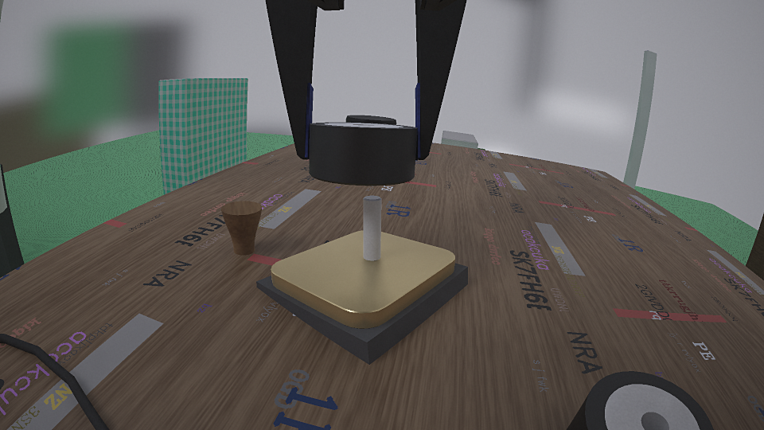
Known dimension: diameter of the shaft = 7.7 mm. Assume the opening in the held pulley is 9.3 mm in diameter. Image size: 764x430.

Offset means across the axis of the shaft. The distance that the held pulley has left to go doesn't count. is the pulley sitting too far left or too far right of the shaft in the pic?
too far left

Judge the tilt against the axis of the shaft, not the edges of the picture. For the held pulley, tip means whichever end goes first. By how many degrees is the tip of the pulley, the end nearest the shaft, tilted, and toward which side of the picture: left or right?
2° to the left
